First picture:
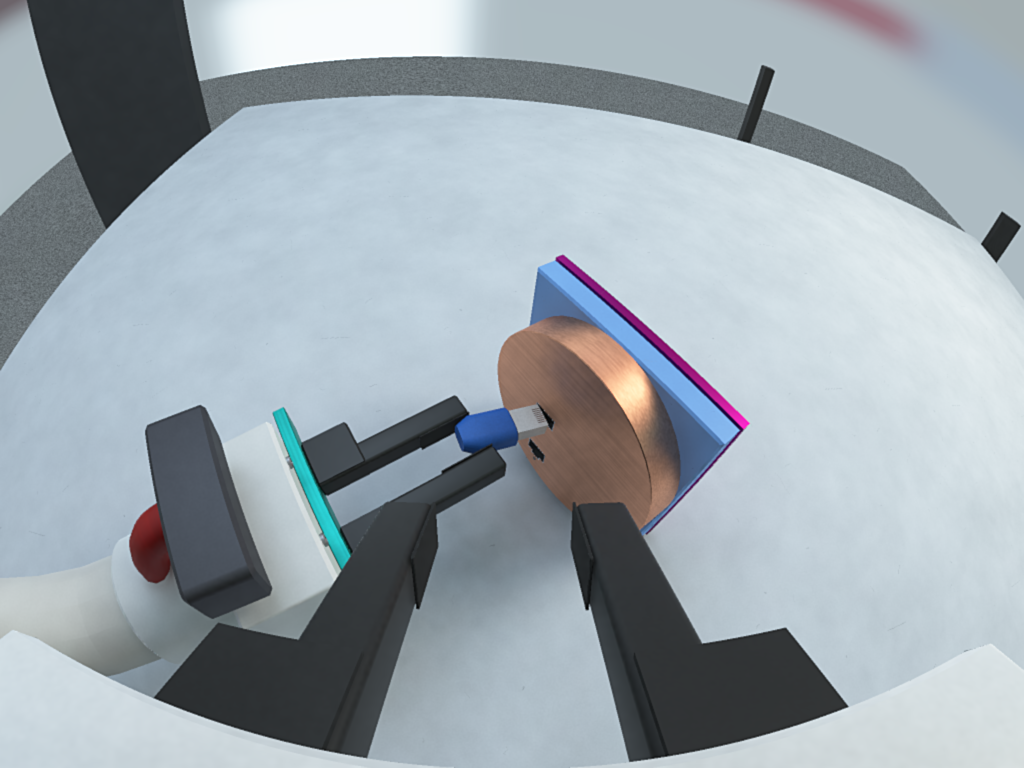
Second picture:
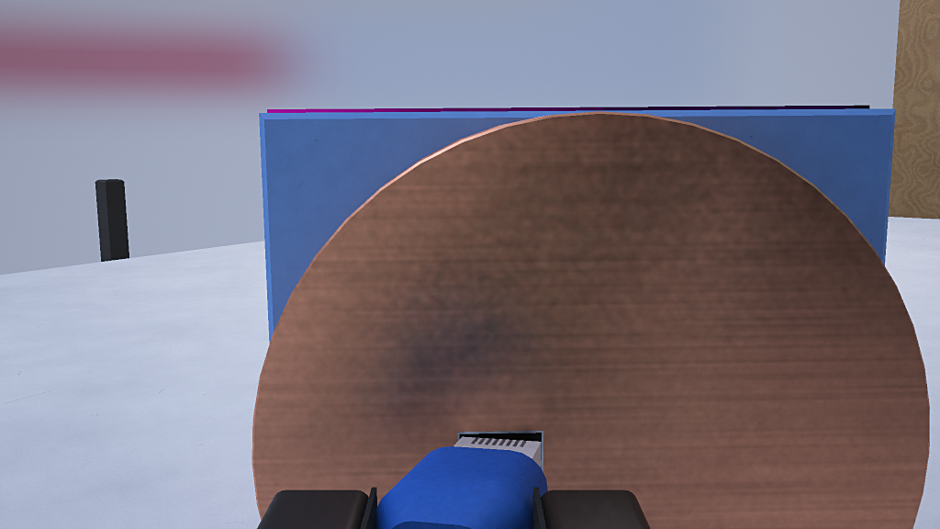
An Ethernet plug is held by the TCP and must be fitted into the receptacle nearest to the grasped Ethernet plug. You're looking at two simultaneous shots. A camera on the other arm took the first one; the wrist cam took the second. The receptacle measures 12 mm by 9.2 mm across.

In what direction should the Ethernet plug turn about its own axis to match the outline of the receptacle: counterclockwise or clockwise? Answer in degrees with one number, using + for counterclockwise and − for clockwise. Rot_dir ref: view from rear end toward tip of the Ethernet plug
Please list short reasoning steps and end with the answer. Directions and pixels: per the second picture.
Across its tip, its midline runs from (462, 458) to (541, 464)
Matched to the receptacle, that would run from (462, 459) to (541, 463)
So it's rolled about 0°
=> 0
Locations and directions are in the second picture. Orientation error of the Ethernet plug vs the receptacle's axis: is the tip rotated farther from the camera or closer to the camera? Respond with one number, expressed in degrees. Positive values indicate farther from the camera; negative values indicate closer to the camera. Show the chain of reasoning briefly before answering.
Tip at (501, 461)
20 mm back along its center line: (473, 503)
If it were straight, that would be at (511, 524)
The difference has a component of 24.0 px closer to the camera
At about 7.73 px/mm, that's 24.0 / 7.73 = 3.1 mm
Its rear end leans asin(3.1 / 20) = 9° that way, so its tip points farther from the camera
=> 9
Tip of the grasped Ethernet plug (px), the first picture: (541, 418)
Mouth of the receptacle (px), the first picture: (544, 416)
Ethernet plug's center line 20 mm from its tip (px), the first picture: (499, 428)
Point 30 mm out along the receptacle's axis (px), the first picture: (488, 449)
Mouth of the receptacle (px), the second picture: (500, 456)
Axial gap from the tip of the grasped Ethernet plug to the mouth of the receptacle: 1.8 mm
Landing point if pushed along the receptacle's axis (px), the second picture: (500, 456)
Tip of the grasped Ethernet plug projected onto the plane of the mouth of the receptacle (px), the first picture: (544, 416)
